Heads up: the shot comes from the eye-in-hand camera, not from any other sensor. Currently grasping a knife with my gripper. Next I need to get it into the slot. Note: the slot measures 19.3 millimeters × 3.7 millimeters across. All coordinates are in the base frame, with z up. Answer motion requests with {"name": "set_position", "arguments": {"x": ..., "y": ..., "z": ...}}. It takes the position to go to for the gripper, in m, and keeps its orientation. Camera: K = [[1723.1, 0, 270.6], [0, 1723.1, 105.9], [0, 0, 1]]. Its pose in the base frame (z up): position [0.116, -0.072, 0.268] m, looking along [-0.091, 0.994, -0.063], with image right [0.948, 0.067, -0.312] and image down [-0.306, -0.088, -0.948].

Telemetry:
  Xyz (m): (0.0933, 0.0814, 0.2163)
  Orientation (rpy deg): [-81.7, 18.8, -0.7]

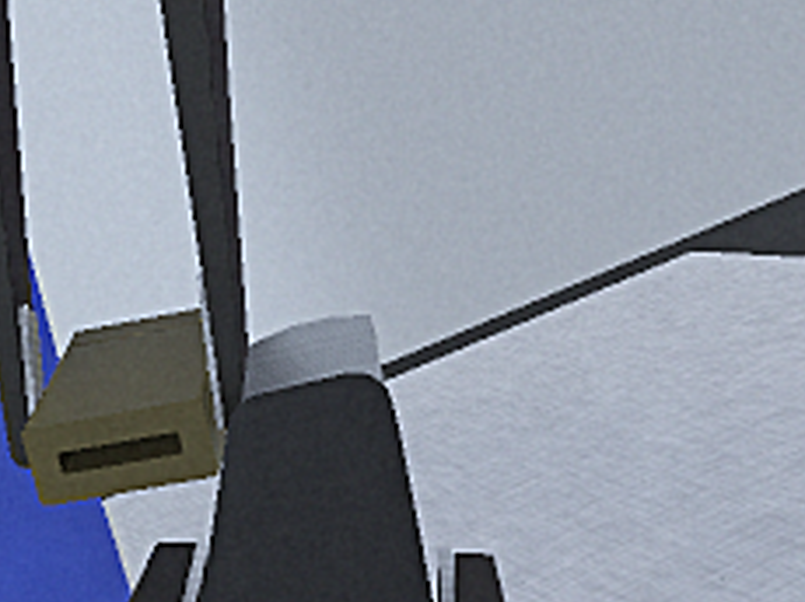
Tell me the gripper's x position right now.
0.0933

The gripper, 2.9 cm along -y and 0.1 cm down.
{"name": "set_position", "arguments": {"x": 0.0933, "y": 0.0524, "z": 0.2153}}

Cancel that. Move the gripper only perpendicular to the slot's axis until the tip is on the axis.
{"name": "set_position", "arguments": {"x": 0.0586, "y": 0.0850, "z": 0.2051}}
